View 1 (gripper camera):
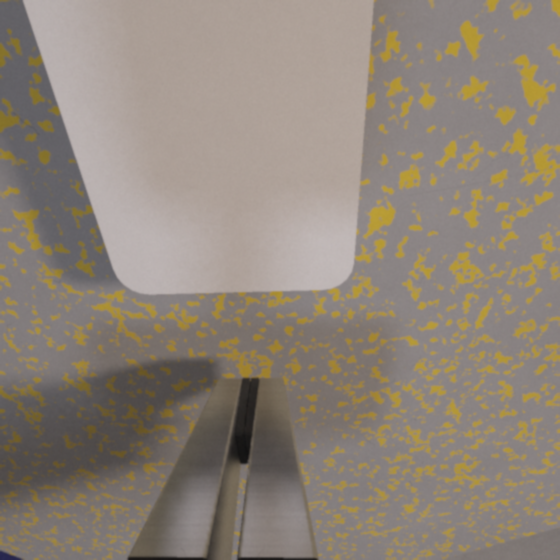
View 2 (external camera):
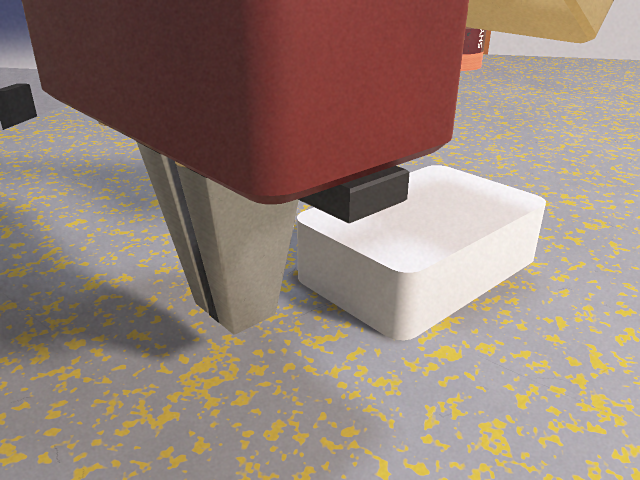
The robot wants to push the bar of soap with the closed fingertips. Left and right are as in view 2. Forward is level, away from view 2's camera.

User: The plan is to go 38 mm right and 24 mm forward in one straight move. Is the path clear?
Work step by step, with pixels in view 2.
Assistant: Path of the gripper's tip: (234, 310) to (374, 263)
Height above the table: 17 mm to 17 mm
After 32 mm, a finger hits the bar of soap at (352, 248).
Answer: No
